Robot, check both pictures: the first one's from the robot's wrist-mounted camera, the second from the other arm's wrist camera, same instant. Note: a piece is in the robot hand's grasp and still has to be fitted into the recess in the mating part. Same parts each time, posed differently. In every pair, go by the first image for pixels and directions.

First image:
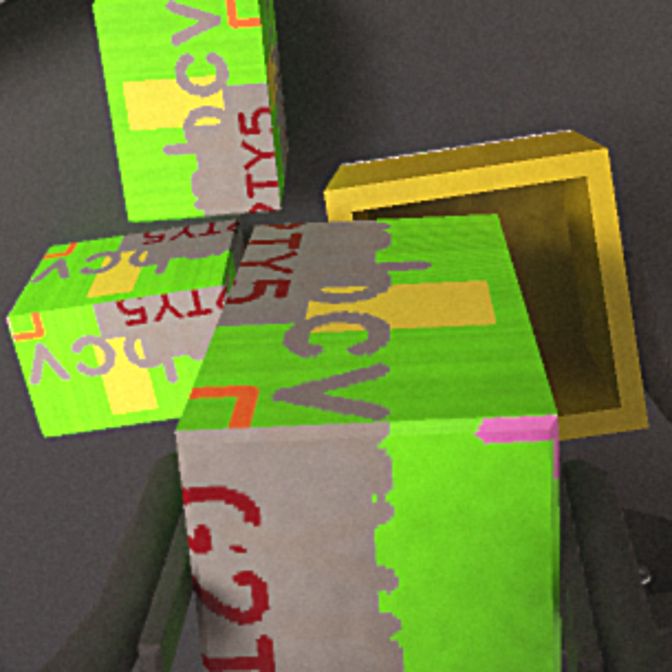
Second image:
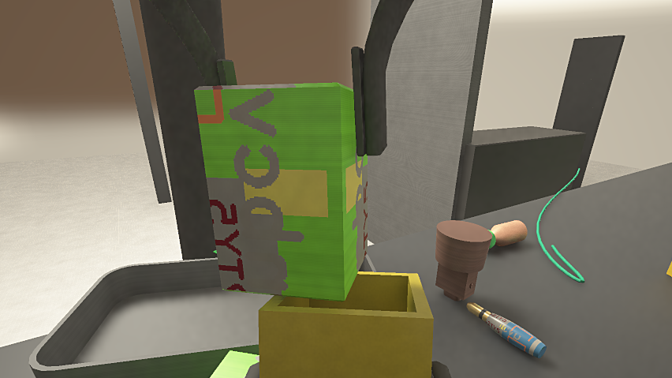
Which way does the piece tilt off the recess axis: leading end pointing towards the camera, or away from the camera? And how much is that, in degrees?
towards, 11°

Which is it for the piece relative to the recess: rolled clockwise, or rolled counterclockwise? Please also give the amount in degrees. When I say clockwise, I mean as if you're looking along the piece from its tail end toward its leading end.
clockwise, 6°

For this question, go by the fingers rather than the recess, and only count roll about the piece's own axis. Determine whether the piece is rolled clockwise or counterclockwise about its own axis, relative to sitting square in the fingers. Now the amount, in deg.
counterclockwise, 3°

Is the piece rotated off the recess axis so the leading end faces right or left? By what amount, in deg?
left, 1°

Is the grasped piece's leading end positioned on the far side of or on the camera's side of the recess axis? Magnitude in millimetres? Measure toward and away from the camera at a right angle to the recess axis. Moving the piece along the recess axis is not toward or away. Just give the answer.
far side, 0.3 mm

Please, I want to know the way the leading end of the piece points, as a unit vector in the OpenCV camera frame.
[0.01, -0.23, 0.97]

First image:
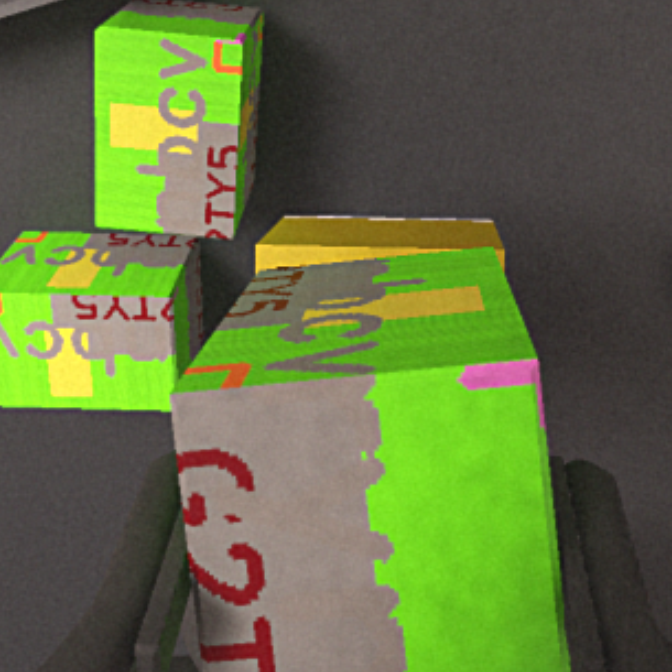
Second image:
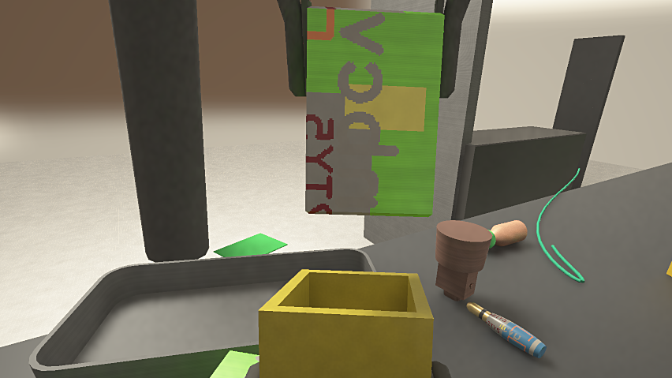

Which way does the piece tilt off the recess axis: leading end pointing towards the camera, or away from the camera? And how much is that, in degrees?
towards, 1°

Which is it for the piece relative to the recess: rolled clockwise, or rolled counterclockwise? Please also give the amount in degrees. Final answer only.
counterclockwise, 7°

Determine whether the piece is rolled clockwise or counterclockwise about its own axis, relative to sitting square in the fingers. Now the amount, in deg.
counterclockwise, 7°

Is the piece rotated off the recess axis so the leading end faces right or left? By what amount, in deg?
left, 1°

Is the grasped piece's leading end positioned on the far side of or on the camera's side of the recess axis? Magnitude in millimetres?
camera's side, 7.2 mm

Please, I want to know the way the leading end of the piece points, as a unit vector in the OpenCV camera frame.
[0.03, -0.04, 1.00]

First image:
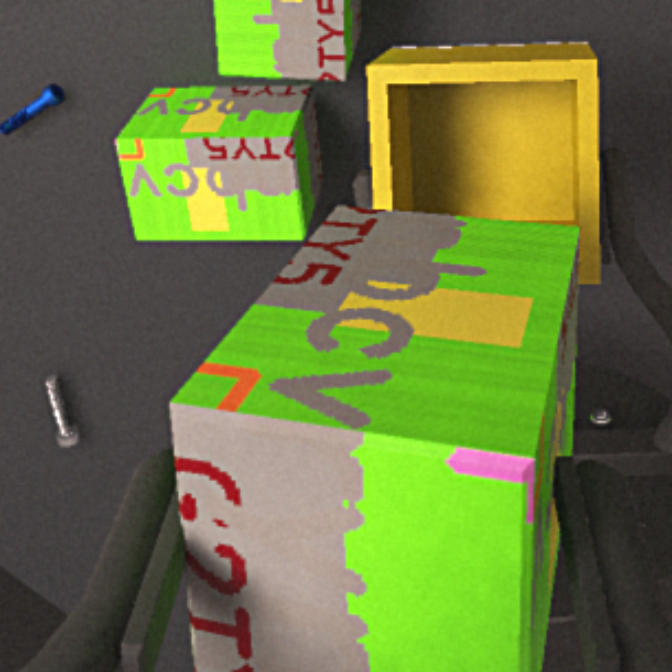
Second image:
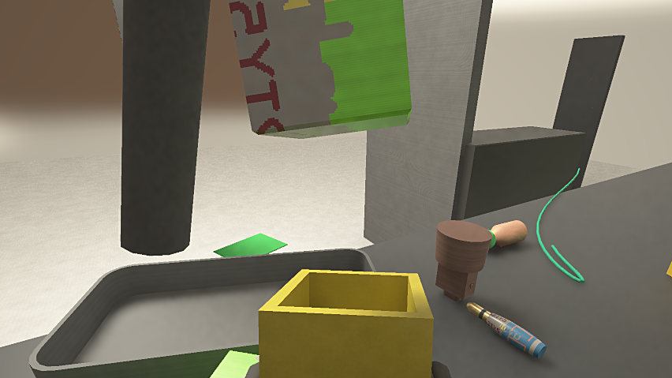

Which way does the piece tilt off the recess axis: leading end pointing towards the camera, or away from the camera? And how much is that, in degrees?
towards, 8°

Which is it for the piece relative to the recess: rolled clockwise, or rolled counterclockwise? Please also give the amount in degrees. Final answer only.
clockwise, 3°

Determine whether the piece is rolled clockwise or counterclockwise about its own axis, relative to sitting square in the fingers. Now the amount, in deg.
counterclockwise, 2°

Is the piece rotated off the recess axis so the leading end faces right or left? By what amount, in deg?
right, 6°

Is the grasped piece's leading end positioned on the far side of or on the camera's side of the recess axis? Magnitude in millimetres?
far side, 10.2 mm

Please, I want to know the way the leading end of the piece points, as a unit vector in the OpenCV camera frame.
[0.27, -0.26, 0.93]
